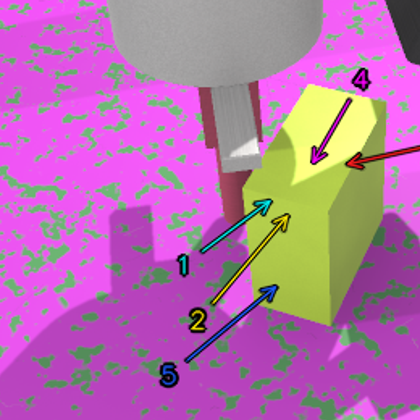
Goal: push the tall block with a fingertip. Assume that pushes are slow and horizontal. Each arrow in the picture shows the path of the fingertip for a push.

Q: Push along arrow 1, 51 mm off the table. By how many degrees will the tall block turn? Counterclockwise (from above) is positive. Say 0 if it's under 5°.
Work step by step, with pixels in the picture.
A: The push goes from (202, 251) to (269, 201).
In the picture, it goes mostly right.
The center of mass is at (319, 204). Projected to the push's height, it's at (318, 162).
The push's line passes through the center of mass.
Pushing right, through the center of mass, slides it with almost no turn.
Answer: 0
